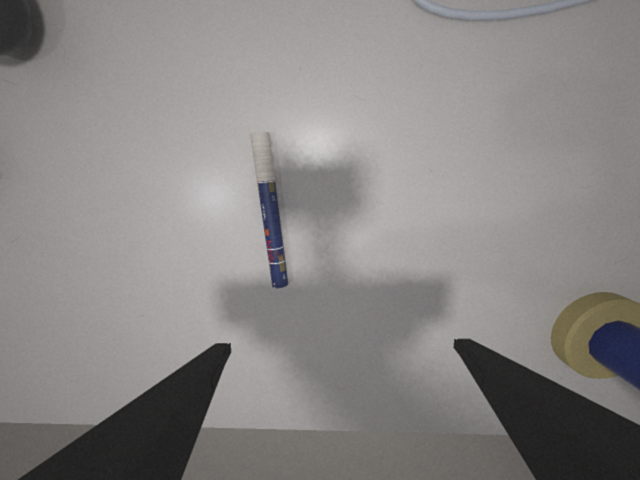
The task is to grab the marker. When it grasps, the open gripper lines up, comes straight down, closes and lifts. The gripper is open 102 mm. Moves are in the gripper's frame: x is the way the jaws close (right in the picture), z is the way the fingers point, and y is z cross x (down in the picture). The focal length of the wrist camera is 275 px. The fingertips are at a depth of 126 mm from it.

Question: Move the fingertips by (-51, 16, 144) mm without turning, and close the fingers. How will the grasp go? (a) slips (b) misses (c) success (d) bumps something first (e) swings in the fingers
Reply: c
